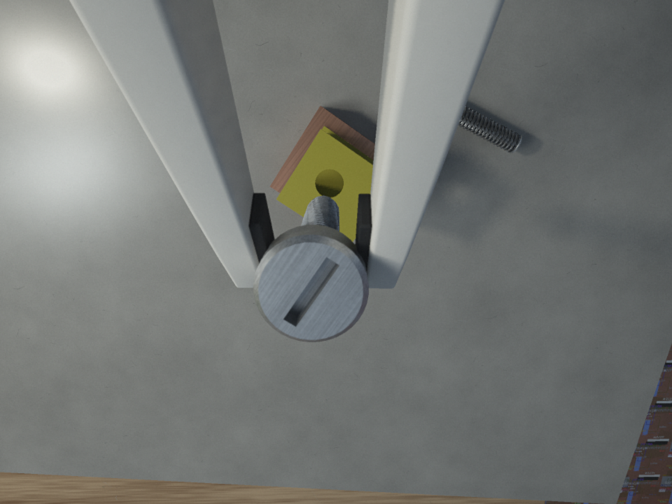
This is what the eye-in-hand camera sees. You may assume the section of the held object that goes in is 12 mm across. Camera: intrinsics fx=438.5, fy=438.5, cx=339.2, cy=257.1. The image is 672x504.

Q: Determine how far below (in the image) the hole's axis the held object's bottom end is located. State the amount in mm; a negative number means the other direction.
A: 3.5
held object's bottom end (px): [322, 211]
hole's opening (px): [329, 183]
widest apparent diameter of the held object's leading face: 32 px
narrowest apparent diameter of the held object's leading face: 31 px
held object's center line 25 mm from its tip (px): [320, 227]
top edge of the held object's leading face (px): [322, 195]
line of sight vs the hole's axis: 9 degrees
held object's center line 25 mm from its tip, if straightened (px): [320, 228]
